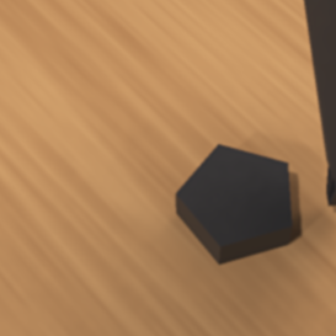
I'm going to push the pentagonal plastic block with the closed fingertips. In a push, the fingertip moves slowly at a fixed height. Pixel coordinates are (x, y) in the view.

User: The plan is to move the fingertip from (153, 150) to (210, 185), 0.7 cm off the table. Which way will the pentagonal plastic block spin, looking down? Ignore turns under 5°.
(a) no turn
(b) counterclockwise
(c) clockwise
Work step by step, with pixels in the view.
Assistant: In the view, it goes mostly right.
The center of mass is at (238, 203).
The push's line passes through the center of mass.
Pushing right, through the center of mass, slides it with almost no turn.
Answer: a
